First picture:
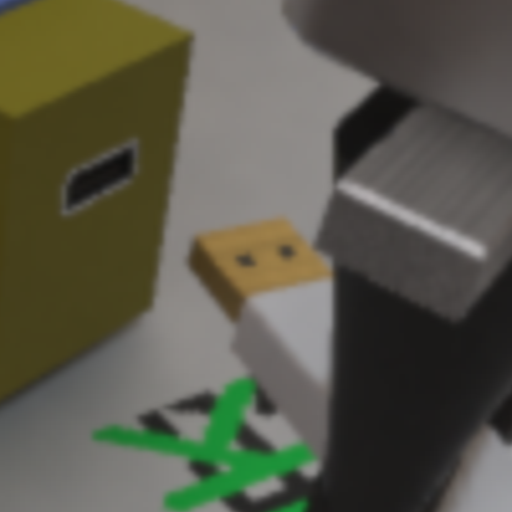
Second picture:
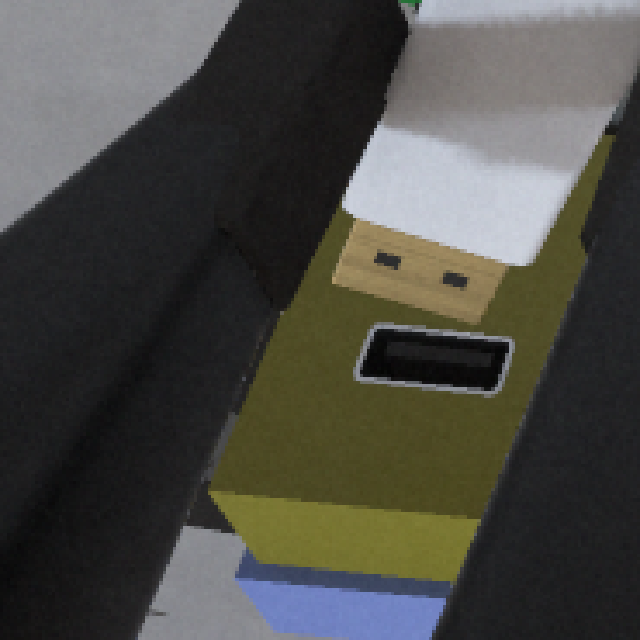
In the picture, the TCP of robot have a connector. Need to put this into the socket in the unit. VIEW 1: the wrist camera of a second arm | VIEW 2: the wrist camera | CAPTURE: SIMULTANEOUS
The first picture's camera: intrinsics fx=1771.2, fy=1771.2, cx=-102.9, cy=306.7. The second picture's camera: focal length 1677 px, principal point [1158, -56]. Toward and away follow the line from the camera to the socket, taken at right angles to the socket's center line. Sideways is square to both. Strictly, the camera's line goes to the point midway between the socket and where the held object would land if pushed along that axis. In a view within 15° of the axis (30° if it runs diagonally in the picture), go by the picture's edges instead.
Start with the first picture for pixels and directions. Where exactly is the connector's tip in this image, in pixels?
[234, 239]

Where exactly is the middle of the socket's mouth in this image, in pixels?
[100, 177]

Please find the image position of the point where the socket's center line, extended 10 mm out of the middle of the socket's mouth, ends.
[165, 211]

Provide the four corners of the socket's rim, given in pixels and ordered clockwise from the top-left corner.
[68, 177], [136, 142], [131, 177], [64, 212]

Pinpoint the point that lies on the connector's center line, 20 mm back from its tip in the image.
[333, 359]

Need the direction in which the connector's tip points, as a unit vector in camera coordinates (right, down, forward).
[-0.39, -0.65, 0.65]

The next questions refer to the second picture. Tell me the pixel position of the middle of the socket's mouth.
[435, 359]

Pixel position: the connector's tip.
[413, 283]

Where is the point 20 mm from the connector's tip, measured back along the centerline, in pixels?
[476, 148]

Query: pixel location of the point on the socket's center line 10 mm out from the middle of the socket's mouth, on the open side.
[417, 310]

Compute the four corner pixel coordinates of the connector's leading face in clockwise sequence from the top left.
[349, 239], [493, 282], [478, 326], [329, 284]

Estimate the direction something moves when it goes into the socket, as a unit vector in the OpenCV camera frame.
[-0.17, 0.62, 0.76]

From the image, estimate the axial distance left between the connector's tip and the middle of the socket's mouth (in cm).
2.2

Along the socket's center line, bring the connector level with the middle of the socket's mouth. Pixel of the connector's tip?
[453, 391]

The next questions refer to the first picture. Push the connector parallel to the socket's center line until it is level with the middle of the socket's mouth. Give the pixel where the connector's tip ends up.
[89, 163]

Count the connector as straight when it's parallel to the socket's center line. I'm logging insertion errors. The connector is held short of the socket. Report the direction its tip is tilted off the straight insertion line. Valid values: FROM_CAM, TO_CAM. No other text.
FROM_CAM

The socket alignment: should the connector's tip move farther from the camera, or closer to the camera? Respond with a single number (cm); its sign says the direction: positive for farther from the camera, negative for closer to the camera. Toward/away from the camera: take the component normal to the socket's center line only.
0.4

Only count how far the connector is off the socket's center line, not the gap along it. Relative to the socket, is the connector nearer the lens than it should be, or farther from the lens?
Nearer

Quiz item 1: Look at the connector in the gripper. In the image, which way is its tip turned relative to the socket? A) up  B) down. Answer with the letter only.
A

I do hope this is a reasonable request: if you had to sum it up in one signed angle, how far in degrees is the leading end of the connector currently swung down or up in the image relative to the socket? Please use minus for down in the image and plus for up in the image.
+18°
